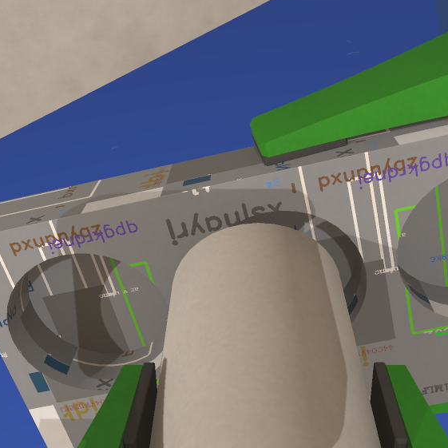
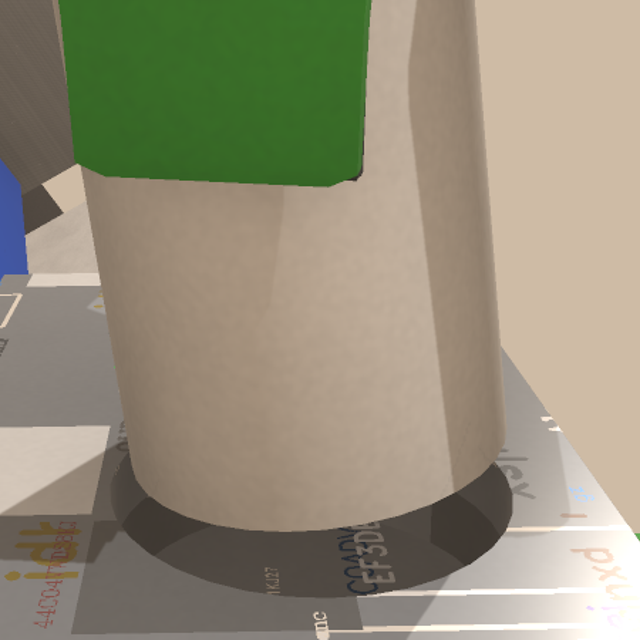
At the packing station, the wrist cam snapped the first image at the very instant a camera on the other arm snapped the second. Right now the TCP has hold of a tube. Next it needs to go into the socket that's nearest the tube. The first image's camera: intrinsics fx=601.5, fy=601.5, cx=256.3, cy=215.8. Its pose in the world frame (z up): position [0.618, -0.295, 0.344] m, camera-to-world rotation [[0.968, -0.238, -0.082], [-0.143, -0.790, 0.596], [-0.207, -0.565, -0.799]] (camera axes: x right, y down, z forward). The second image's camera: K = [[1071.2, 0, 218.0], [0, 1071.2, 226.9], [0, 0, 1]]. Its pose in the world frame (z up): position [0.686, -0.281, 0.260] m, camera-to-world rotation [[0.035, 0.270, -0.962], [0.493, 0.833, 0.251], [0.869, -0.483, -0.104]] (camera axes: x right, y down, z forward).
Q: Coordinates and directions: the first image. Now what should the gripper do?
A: Tilt the tube's back end 6.8 deg toward the camera, pivoting on its tip. Move the tube 4.7 mm right. Then push it straight in.
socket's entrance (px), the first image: (282, 287)
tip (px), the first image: (257, 294)
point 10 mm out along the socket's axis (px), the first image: (285, 319)
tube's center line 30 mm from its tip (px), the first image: (263, 432)
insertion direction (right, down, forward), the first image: [-0.01, -0.43, 0.90]
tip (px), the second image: (315, 432)
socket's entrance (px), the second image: (308, 480)
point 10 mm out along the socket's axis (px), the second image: (309, 362)
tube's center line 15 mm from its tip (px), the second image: (293, 258)
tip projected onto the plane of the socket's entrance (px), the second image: (315, 453)
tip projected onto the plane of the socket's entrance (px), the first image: (256, 288)
